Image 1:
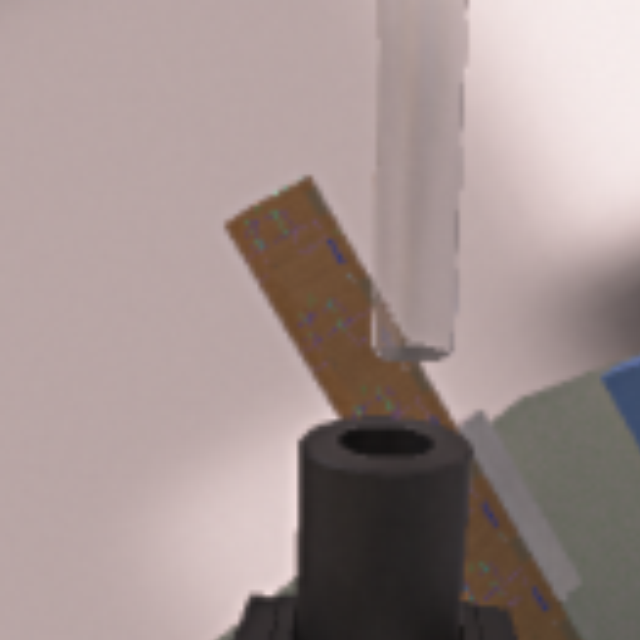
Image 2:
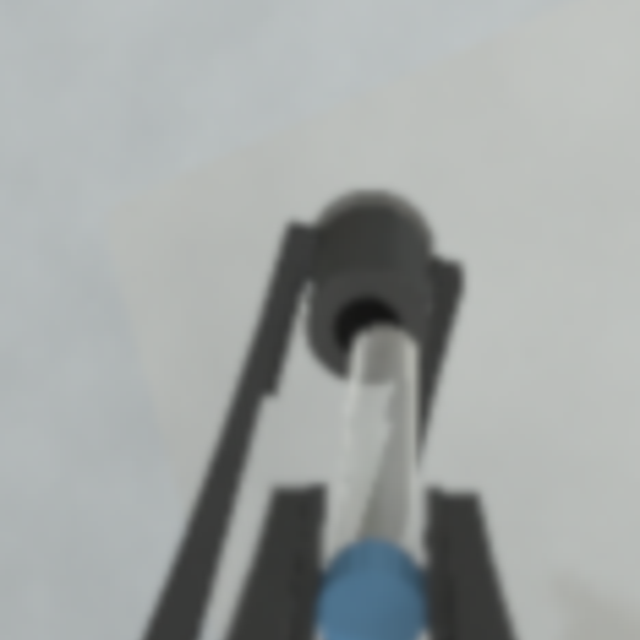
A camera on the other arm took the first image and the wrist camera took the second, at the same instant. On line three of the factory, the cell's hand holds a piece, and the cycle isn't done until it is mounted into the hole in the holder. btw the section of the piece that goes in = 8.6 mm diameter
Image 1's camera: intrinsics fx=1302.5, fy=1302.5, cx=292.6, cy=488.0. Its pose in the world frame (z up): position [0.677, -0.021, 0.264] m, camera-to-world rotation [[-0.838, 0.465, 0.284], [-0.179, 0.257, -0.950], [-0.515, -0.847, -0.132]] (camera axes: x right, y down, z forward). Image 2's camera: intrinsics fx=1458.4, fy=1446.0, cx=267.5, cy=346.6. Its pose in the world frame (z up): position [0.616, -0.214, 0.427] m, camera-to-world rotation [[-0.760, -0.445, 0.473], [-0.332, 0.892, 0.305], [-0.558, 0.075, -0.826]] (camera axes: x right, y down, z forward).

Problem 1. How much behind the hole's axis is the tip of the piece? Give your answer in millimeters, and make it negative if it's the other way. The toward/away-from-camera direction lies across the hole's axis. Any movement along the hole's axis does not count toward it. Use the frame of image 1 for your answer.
1
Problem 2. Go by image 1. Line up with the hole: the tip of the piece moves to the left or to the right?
Left
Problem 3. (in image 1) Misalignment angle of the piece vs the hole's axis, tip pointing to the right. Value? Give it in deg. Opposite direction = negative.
1
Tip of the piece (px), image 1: (412, 353)
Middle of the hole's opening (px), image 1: (385, 441)
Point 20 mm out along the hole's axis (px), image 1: (394, 254)
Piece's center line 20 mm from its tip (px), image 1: (418, 156)
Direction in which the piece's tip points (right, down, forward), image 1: [0.00, 0.94, 0.34]
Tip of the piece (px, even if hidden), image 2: (385, 353)
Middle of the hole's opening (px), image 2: (367, 328)
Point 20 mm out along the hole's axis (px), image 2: (365, 386)
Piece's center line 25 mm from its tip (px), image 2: (381, 429)
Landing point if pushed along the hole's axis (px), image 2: (385, 327)
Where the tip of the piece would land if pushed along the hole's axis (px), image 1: (408, 440)
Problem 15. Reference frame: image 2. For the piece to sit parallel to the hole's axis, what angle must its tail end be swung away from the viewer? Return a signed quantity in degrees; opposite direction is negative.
2
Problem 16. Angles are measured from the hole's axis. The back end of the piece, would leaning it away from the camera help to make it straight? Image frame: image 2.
Yes
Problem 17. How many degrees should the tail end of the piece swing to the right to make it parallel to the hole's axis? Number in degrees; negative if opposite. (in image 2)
1
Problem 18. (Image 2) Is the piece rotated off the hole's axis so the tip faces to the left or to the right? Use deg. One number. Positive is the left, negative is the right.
-1
